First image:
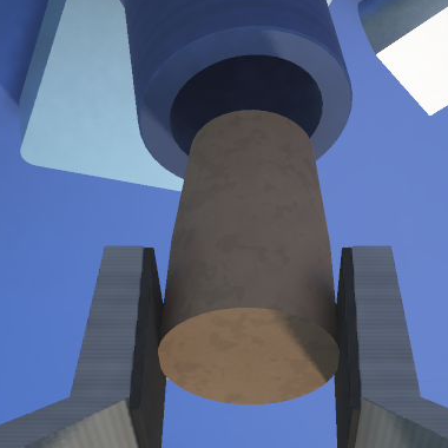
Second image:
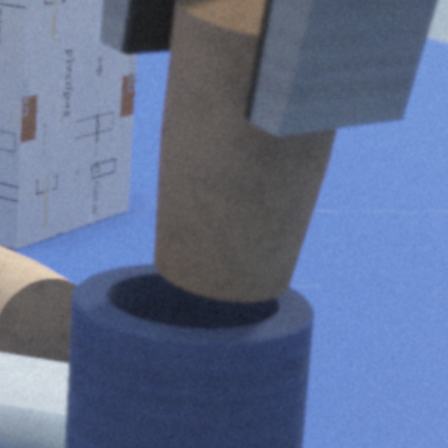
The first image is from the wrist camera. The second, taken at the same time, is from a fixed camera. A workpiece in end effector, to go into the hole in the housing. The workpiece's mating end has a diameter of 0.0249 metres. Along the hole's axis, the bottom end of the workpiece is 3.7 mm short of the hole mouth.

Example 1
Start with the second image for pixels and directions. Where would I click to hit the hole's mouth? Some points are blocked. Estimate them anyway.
[192, 299]

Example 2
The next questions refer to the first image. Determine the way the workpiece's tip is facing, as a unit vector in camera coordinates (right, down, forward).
[0.00, -0.83, 0.56]

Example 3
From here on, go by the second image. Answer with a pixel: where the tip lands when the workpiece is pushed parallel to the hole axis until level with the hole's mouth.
[220, 292]

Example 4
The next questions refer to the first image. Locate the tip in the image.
[252, 156]

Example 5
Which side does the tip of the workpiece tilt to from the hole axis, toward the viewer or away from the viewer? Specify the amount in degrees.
Away, 1.7°

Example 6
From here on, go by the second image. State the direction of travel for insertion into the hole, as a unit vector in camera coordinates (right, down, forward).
[-0.05, 0.98, 0.21]

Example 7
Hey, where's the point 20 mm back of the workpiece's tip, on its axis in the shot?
[244, 146]

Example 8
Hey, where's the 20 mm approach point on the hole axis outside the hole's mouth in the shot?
[201, 168]

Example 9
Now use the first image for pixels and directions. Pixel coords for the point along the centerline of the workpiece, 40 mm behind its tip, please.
[249, 357]

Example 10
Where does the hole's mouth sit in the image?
[246, 116]

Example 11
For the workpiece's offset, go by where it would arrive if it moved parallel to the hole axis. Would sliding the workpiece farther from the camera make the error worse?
Yes

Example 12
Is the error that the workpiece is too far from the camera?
Yes

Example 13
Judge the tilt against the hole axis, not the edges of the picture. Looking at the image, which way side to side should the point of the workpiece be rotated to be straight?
Left

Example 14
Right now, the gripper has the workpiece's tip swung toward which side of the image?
Right

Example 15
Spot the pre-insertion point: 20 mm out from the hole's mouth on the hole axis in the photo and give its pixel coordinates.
[265, 207]

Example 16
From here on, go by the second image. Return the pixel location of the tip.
[221, 269]

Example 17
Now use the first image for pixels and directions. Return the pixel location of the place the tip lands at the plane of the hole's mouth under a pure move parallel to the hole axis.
[249, 140]

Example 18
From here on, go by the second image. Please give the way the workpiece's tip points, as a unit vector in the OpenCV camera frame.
[-0.14, 0.93, 0.33]
